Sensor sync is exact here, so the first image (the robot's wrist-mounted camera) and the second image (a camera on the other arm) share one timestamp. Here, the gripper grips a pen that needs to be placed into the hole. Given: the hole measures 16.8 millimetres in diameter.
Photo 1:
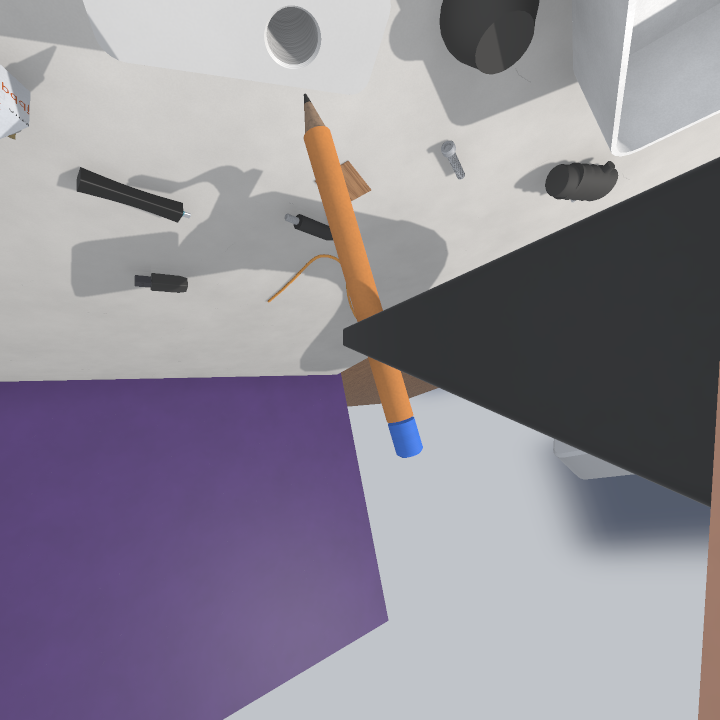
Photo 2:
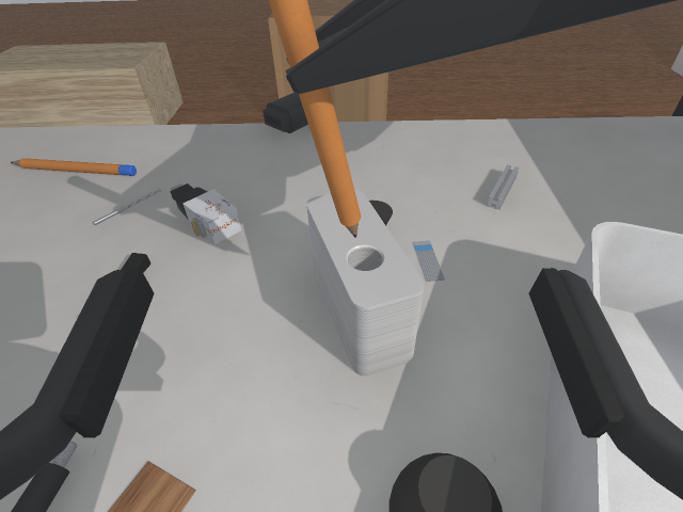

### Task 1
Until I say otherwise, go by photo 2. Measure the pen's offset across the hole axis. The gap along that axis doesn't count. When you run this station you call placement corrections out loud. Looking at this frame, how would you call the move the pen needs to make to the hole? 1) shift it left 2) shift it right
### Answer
2
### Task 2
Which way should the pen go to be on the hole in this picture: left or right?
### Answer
right
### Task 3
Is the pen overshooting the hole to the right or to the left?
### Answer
left
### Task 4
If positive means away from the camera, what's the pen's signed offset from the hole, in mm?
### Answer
-4.0 mm
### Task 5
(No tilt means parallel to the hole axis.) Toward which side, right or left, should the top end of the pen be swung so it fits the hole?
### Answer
right
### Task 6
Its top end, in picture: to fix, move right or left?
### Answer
right
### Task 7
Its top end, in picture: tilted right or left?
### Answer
left
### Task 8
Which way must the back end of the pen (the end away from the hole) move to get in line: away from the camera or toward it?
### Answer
Away from the camera
